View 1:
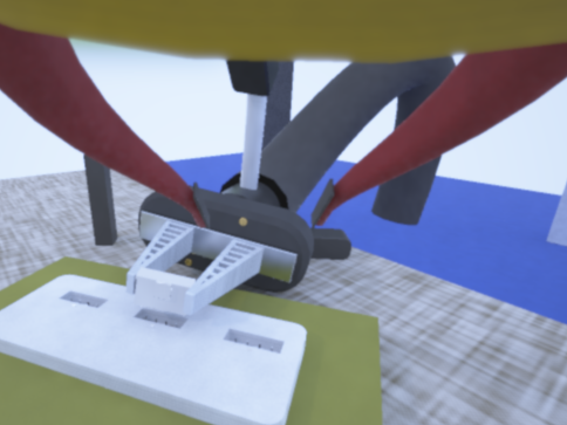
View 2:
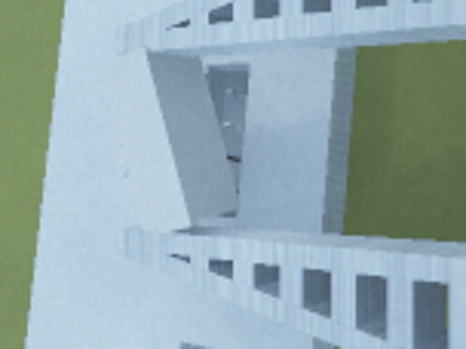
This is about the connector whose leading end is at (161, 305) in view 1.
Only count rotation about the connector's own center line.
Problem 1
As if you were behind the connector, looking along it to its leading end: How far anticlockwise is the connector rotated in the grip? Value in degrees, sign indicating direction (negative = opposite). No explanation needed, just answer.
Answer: 15
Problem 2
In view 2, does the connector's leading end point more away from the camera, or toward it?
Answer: away
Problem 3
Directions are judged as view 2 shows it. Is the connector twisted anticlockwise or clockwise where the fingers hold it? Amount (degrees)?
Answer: anticlockwise, 15°
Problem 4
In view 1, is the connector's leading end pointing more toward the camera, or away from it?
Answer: away
